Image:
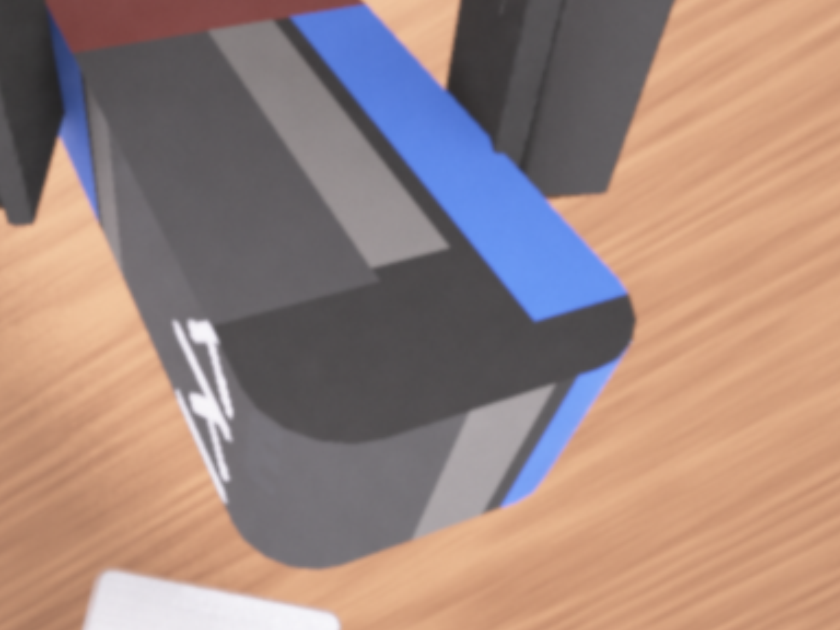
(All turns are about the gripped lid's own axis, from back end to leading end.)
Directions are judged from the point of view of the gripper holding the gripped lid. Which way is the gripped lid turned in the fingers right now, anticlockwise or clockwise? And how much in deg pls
Anticlockwise, 22°

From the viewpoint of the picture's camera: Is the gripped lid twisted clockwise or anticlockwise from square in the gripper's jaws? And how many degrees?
Anticlockwise, 22°

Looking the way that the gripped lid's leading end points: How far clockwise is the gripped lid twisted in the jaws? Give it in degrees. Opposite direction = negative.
-22

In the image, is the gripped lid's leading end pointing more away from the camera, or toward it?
Away

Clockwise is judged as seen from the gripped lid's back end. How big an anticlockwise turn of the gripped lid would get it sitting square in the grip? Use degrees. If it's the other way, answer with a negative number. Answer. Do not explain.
-22
